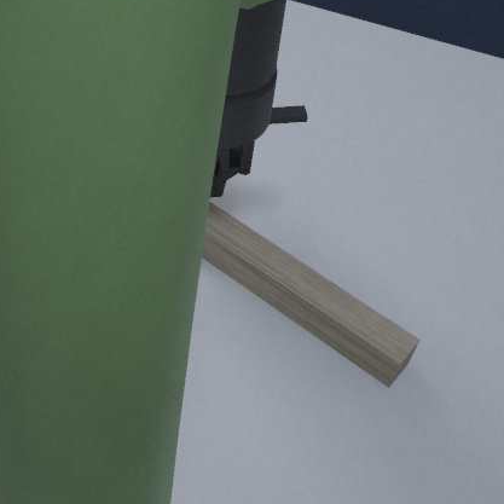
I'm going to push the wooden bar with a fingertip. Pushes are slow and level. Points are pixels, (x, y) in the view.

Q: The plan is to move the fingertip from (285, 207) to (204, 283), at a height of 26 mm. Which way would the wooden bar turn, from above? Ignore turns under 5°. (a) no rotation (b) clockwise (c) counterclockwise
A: c
